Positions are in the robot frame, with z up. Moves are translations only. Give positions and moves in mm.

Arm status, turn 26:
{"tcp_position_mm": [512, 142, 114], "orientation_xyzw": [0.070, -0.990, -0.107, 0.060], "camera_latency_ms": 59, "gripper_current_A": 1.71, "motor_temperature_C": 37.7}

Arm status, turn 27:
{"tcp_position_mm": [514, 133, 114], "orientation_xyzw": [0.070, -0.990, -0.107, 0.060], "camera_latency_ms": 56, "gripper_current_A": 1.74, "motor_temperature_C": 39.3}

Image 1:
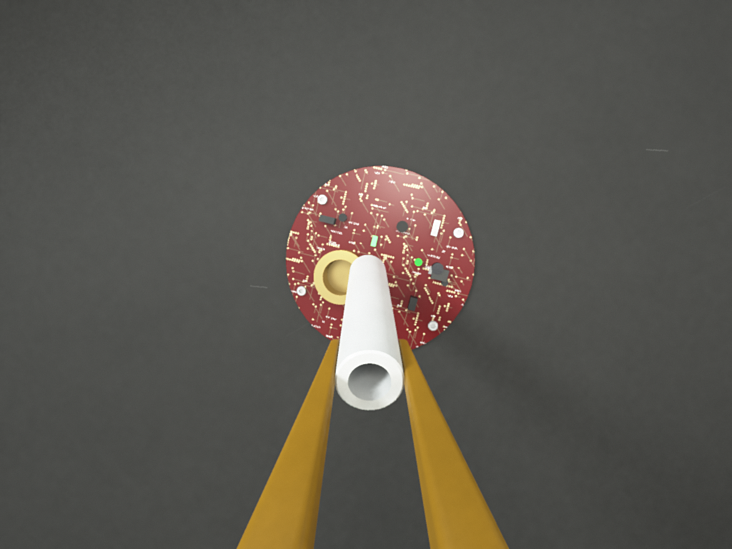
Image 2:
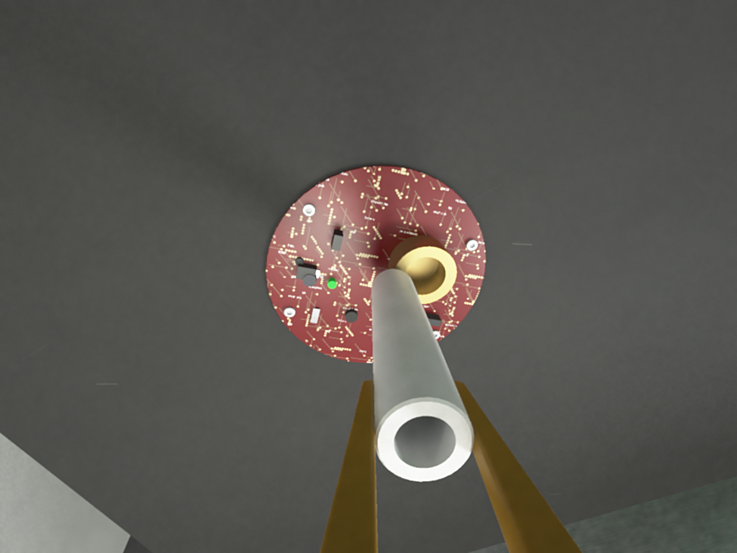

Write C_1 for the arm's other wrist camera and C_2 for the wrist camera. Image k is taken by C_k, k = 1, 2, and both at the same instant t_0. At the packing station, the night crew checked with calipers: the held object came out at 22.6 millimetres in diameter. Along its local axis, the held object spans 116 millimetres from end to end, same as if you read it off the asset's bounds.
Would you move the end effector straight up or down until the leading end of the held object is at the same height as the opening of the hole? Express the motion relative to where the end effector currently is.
[0, 0, -6]
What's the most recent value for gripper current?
1.74 A
